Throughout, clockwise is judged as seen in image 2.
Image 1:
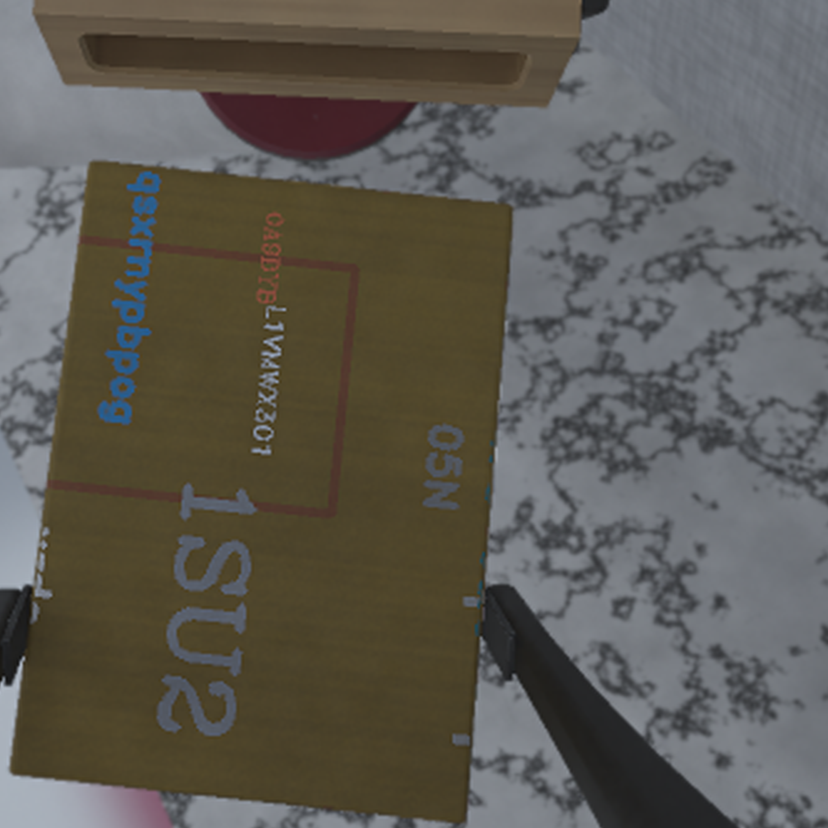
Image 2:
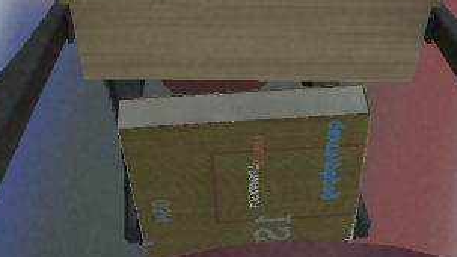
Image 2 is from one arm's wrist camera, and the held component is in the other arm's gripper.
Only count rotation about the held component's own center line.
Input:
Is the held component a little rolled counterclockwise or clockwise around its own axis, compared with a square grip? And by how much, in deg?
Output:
1 degree clockwise
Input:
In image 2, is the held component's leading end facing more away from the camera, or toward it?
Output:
Toward
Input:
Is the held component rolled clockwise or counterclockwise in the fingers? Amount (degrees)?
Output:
1 degree clockwise
